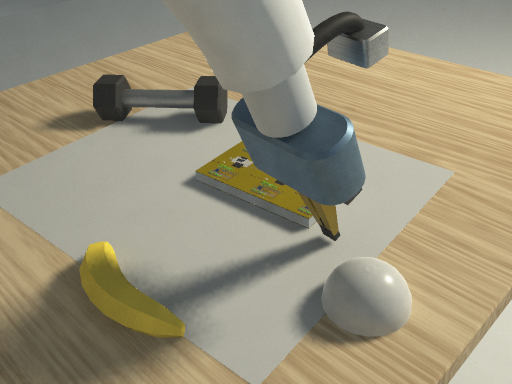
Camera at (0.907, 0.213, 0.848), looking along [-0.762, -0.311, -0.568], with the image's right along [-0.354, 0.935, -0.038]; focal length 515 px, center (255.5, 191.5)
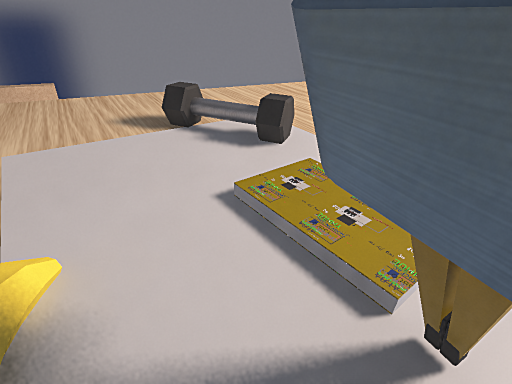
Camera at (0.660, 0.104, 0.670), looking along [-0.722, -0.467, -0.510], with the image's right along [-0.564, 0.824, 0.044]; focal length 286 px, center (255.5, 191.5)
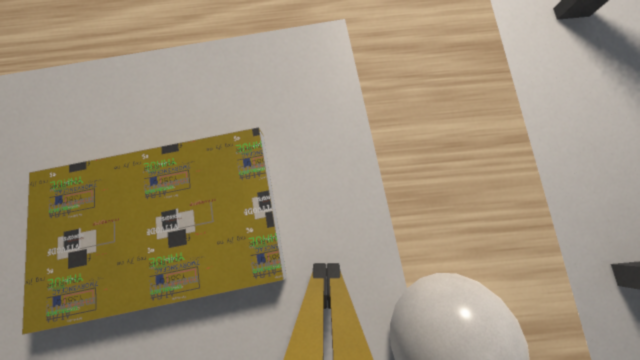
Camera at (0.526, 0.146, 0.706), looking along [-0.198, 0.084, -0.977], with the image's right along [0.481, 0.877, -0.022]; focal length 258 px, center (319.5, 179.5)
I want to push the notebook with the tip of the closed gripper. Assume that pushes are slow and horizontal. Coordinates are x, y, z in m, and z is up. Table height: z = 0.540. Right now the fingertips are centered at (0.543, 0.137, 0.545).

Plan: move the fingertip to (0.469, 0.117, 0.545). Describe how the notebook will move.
It slides, and turns counterclockwise by about 15° (seen from above).
